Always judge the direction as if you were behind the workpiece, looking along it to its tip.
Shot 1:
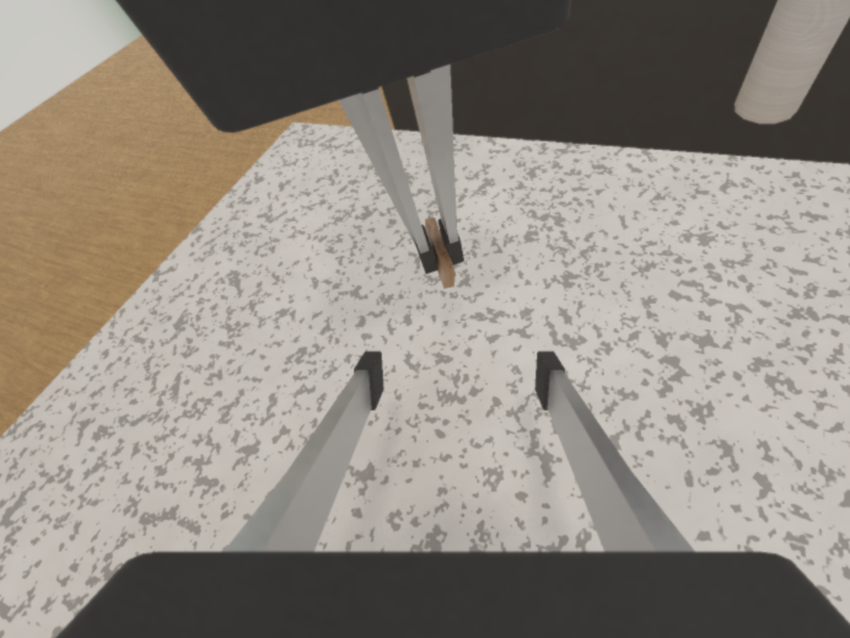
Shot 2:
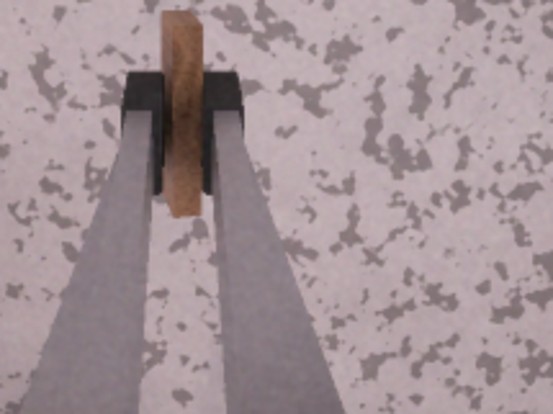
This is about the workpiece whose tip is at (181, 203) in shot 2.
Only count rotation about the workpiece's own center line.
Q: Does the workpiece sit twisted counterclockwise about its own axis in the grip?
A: Yes
